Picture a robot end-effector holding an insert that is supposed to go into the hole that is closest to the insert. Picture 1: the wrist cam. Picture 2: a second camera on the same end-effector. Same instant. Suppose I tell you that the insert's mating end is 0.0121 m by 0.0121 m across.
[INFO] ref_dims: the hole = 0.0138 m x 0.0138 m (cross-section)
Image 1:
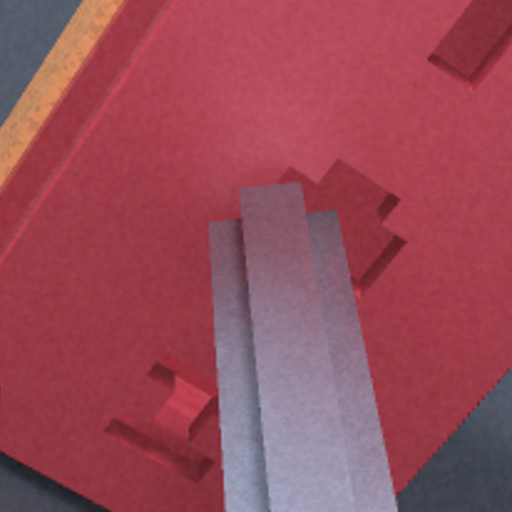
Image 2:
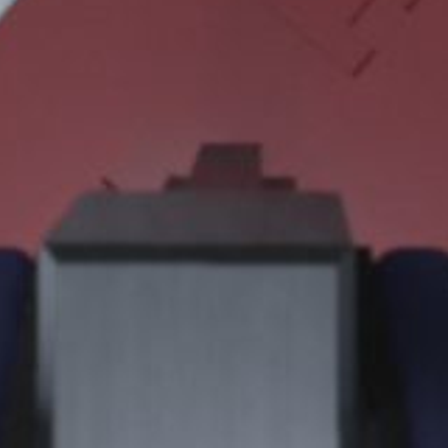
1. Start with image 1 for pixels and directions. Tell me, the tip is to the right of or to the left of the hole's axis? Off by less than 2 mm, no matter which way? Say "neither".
left
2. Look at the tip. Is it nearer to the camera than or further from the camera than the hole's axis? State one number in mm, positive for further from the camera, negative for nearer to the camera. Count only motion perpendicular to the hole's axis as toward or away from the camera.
-0.5
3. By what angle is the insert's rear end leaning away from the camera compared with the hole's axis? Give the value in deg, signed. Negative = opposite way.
2
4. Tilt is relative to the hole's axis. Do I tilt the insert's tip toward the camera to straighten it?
No.
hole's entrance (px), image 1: (326, 233)
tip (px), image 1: (274, 241)
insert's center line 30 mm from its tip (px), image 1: (297, 415)
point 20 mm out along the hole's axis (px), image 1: (336, 335)
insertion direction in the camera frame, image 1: [-0.02, -0.55, 0.84]
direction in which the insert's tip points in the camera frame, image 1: [-0.06, -0.57, 0.82]
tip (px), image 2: (232, 206)
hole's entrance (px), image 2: (180, 197)
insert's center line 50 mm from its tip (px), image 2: (214, 303)
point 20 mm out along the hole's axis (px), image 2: (177, 234)
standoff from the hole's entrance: 1.9 mm
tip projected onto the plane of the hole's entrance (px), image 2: (231, 202)
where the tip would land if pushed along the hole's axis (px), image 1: (274, 232)
